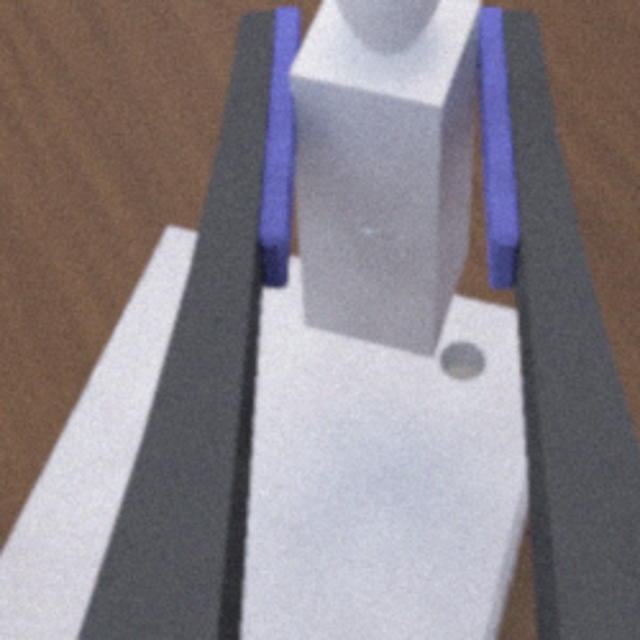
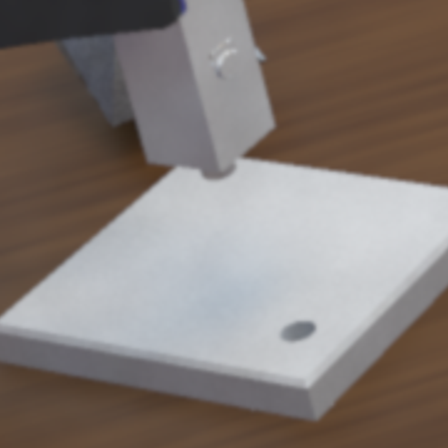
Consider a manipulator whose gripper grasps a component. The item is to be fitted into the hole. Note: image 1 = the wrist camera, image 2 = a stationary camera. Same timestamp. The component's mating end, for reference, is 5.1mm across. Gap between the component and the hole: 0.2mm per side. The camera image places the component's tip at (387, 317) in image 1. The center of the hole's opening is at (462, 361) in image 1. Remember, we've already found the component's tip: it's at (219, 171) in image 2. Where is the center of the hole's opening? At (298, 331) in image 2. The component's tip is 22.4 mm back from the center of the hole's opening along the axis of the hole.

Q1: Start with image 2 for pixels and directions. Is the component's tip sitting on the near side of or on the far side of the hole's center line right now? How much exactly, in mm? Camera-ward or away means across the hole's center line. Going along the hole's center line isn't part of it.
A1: Far side, 12.4 mm
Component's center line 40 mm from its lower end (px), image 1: (387, 35)
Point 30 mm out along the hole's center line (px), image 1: (471, 191)
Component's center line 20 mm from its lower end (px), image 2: (187, 53)
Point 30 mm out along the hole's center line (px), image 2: (252, 157)
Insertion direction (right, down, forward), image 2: [0.13, 0.90, 0.42]
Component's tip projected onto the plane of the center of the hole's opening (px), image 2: (253, 299)
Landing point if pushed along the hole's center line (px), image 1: (387, 439)
